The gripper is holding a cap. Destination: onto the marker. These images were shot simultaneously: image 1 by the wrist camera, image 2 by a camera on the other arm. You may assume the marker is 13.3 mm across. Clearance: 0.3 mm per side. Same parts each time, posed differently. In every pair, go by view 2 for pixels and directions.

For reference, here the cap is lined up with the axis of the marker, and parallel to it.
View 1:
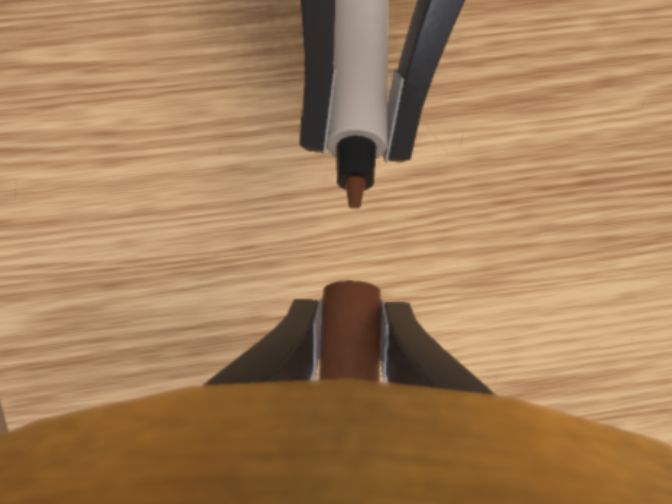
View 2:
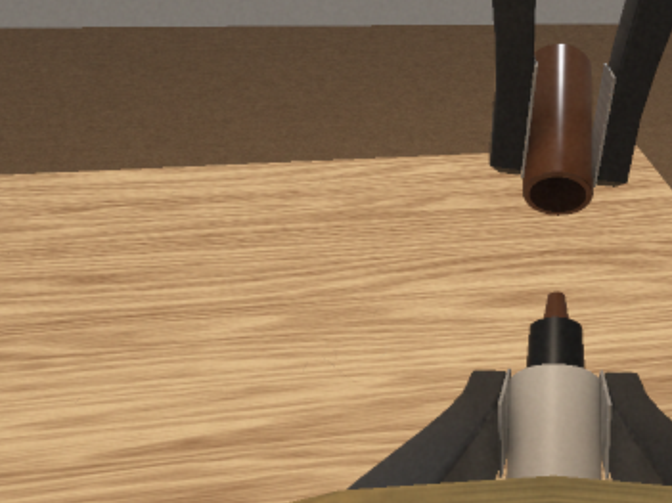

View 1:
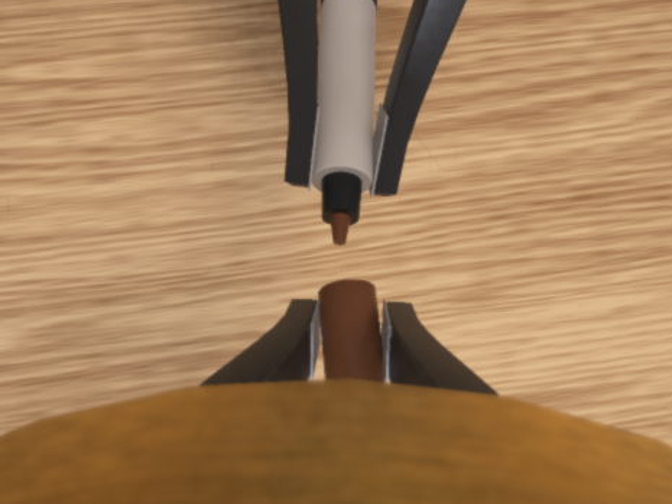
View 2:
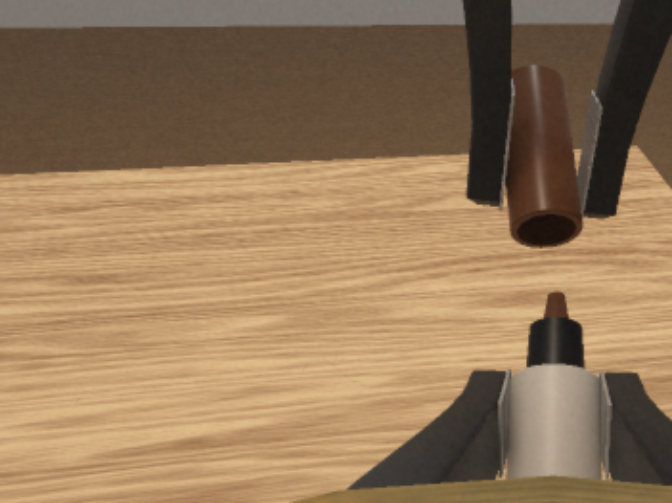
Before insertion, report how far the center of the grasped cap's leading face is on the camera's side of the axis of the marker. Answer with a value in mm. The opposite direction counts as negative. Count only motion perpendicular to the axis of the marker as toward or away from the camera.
2
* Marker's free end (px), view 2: (556, 296)
